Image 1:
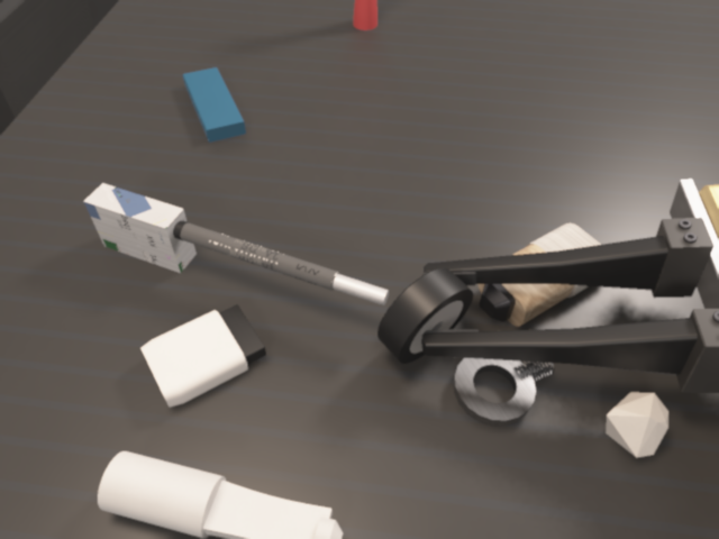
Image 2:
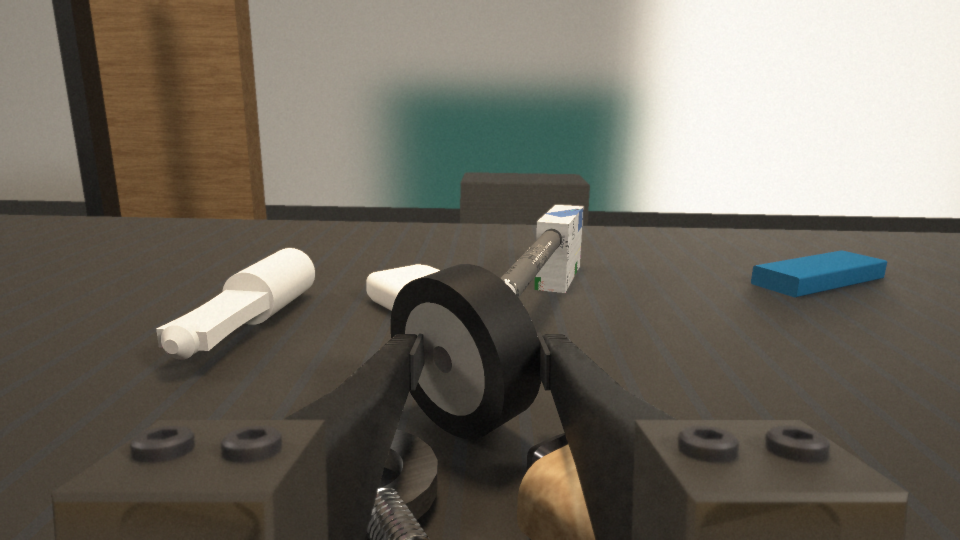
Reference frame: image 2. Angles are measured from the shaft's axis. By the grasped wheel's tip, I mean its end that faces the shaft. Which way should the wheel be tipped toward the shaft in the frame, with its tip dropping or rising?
dropping

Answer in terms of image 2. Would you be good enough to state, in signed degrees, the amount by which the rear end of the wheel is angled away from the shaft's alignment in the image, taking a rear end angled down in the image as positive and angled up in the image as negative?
+4°

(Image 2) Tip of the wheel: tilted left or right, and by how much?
Right by 28°

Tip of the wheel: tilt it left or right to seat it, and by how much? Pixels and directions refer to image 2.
Left by 28°

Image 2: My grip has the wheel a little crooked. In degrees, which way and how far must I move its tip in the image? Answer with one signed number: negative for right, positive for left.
28°

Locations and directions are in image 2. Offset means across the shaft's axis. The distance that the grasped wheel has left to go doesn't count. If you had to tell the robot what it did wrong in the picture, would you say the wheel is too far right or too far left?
I'd say it's too far right.

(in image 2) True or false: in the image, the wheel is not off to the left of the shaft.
True

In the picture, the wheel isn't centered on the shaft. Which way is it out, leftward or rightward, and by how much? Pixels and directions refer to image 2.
Rightward, 3.2 mm

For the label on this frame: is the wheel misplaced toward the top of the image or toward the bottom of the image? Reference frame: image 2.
Bottom

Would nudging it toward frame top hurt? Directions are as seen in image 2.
No
